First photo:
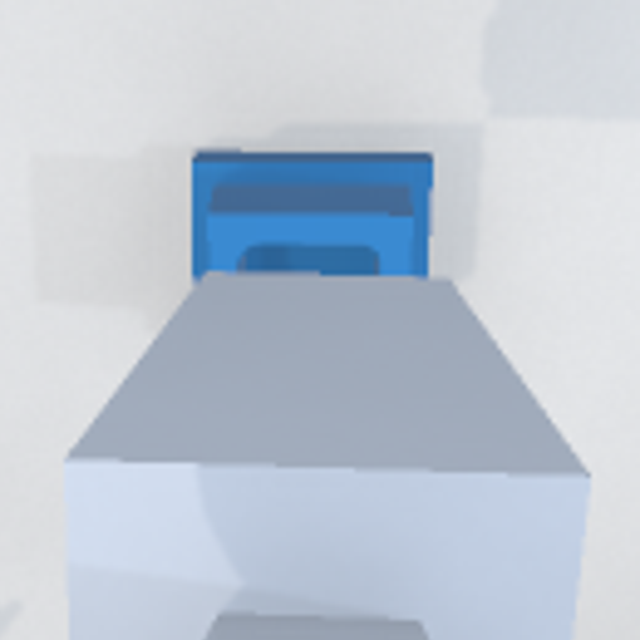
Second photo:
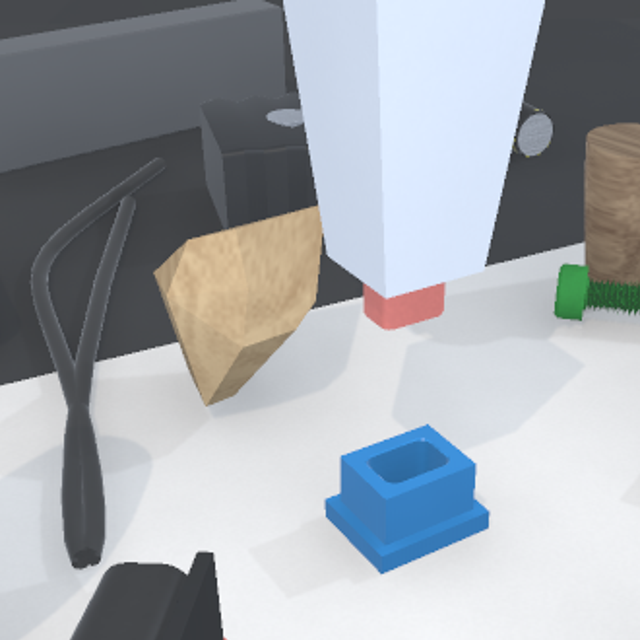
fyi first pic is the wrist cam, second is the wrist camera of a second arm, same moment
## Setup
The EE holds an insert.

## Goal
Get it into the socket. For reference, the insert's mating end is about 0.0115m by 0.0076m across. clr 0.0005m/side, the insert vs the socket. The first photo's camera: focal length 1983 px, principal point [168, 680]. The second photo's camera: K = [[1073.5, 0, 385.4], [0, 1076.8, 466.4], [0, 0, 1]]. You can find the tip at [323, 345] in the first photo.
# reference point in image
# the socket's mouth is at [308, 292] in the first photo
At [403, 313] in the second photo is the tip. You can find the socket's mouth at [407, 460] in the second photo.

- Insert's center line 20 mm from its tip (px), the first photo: [320, 445]
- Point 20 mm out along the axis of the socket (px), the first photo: [304, 372]
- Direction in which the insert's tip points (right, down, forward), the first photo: [0.08, -0.49, 0.87]
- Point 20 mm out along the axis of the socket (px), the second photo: [410, 355]
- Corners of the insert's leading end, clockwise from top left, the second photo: [361, 313], [419, 296], [445, 314], [386, 332]
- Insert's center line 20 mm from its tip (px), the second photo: [406, 190]
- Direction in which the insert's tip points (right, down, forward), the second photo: [-0.01, 0.81, 0.58]
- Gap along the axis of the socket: 25.1 mm
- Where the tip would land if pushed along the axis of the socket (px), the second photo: [400, 445]
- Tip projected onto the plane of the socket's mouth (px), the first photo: [325, 246]

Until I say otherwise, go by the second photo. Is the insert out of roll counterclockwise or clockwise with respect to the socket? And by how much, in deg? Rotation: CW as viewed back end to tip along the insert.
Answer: 1.0 deg clockwise

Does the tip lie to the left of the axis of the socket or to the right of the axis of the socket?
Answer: Left

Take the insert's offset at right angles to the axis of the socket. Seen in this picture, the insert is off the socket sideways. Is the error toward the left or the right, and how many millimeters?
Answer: Toward the left, 1.2 mm

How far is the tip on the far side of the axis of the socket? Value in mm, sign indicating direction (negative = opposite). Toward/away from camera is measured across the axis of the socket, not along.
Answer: 4.3

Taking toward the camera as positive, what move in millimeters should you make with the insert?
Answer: 4.3 mm
